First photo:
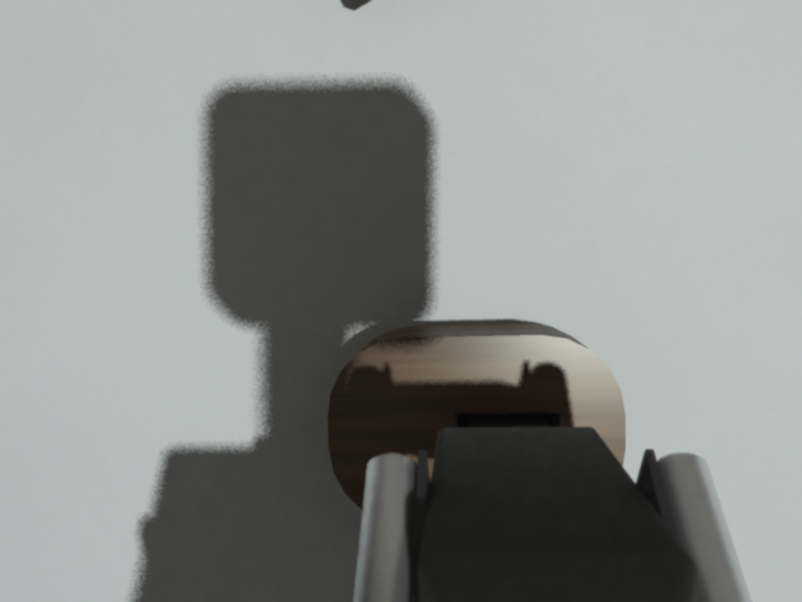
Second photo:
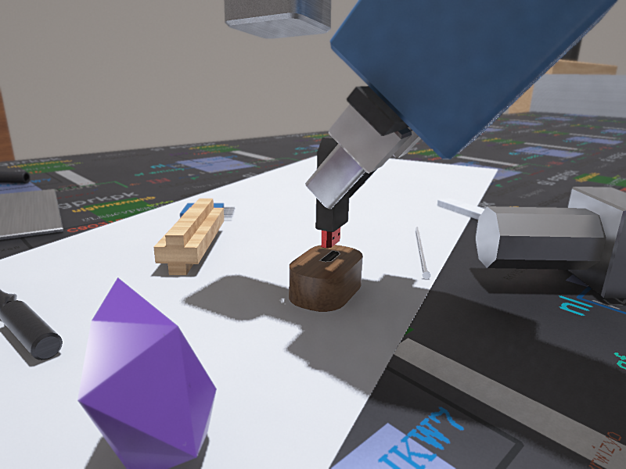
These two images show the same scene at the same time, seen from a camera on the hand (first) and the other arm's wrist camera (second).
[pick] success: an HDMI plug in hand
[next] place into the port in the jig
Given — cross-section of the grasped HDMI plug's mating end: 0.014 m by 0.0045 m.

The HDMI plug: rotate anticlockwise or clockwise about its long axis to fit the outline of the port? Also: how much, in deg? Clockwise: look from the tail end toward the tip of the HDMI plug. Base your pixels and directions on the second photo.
0°
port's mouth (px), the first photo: (508, 430)
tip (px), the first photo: (511, 443)
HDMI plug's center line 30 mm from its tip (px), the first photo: (534, 537)
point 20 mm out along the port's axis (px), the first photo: (520, 475)
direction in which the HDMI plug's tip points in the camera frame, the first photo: [0.10, -0.06, 0.99]
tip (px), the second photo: (331, 243)
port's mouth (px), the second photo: (331, 256)
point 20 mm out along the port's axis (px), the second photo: (332, 216)
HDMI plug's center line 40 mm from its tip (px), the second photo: (334, 159)
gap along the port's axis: 6.6 mm
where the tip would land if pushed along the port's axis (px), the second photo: (331, 256)
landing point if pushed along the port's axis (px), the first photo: (508, 431)
